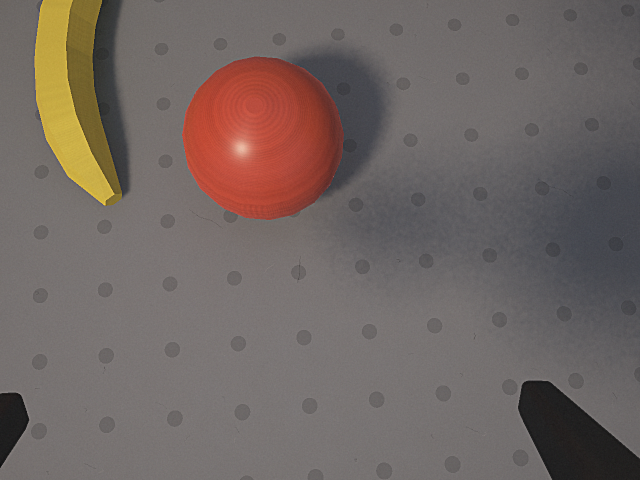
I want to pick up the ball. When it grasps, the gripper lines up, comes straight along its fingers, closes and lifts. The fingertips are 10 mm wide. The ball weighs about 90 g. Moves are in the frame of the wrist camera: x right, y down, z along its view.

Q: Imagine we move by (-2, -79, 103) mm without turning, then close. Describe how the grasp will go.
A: It's held firmly, and lifts cleanly.

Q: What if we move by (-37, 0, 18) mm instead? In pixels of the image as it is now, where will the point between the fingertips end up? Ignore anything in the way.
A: (125, 378)

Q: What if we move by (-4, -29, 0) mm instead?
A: (253, 262)

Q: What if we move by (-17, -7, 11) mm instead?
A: (200, 357)

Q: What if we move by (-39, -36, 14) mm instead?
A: (111, 225)
